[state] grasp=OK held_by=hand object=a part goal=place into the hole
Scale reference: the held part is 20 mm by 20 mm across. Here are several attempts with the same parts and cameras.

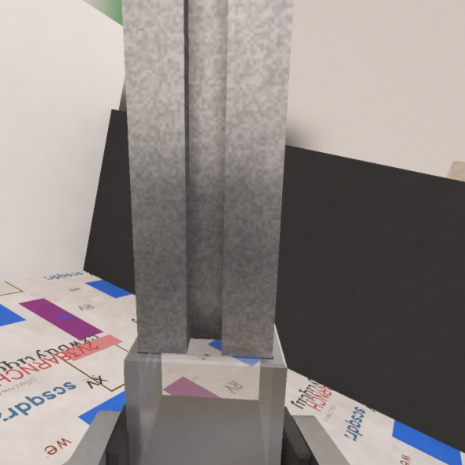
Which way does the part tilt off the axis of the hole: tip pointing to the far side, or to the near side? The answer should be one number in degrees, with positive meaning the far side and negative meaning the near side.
0
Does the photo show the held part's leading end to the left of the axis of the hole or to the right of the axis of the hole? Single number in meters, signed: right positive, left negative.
0.0000

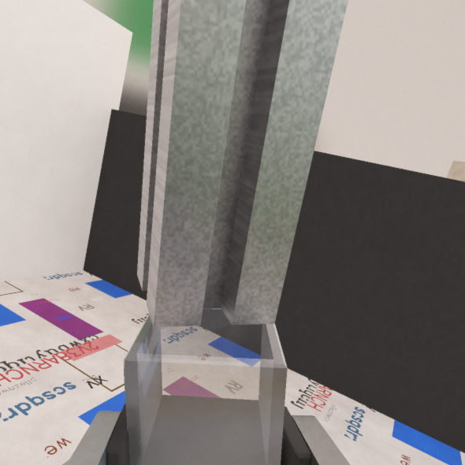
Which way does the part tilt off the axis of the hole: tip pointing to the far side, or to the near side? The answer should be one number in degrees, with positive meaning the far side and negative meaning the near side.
7
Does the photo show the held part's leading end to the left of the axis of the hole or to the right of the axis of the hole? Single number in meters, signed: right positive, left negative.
-0.0015

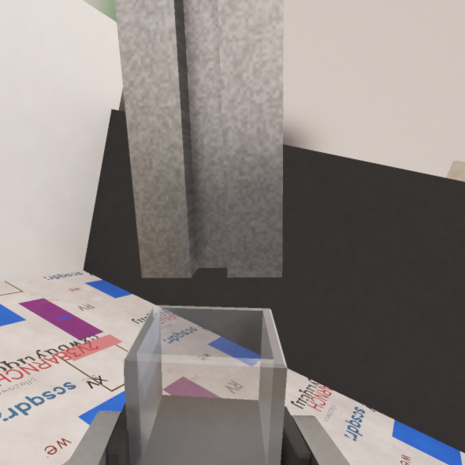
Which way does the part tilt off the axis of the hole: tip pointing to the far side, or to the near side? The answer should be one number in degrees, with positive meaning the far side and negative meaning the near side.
0
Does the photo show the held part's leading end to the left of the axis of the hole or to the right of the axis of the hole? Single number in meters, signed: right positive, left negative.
0.0017

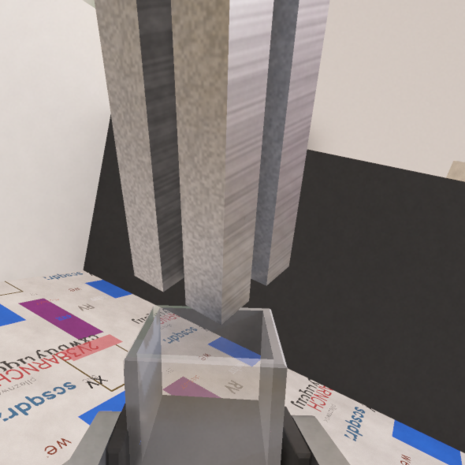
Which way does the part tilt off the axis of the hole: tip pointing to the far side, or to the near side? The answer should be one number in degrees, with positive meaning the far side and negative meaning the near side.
22
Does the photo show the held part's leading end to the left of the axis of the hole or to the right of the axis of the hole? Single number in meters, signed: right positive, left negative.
0.0006

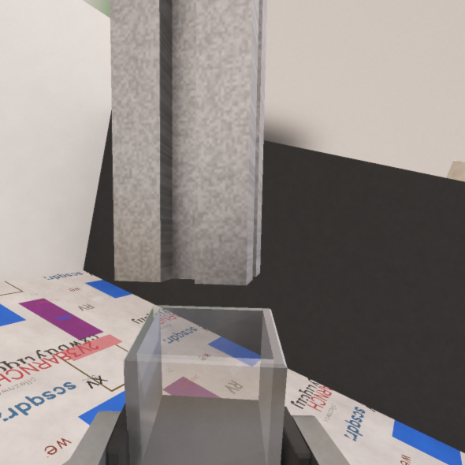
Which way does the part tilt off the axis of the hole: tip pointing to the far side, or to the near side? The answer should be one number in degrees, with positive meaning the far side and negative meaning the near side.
-10
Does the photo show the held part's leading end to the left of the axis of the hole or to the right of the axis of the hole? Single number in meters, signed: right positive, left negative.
-0.0023
